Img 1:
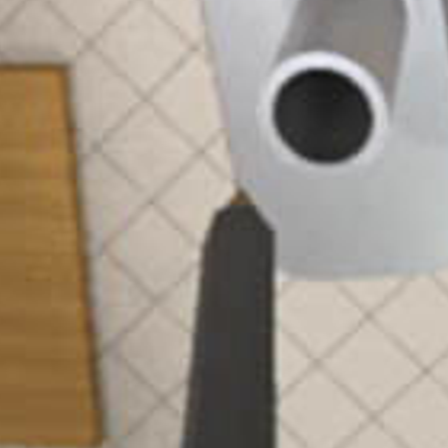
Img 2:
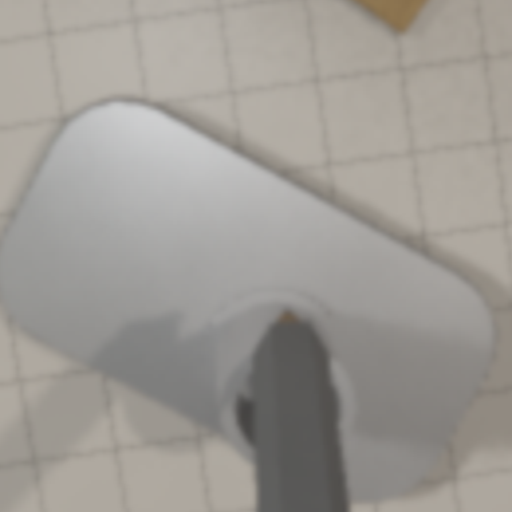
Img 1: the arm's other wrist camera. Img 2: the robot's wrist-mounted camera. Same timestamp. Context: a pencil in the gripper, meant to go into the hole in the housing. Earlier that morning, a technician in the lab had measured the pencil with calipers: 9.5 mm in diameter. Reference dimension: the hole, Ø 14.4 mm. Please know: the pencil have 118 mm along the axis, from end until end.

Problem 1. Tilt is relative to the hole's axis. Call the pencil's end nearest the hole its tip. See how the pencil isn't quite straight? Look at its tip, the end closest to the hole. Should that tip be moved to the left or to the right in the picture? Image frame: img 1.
Right

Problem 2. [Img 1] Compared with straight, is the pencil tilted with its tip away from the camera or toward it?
It's tilted with its tip away from the camera.

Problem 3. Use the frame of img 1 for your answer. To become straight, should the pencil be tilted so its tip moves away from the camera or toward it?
It should be tilted so its tip moves toward the camera.

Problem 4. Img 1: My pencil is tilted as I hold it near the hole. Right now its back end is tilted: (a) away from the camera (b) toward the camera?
b

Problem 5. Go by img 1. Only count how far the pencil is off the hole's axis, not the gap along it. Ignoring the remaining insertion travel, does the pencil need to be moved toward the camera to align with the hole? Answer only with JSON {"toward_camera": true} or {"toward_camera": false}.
{"toward_camera": true}

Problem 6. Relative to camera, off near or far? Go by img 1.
Far

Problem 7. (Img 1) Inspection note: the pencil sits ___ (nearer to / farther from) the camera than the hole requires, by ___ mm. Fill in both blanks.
Farther from, 12 mm

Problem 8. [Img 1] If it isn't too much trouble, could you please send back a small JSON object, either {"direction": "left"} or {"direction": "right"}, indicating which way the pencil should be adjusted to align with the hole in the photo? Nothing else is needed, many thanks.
{"direction": "right"}

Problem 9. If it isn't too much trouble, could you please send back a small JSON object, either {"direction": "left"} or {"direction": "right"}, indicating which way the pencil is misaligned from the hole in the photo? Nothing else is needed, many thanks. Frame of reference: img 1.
{"direction": "left"}

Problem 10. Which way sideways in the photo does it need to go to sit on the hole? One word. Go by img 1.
right
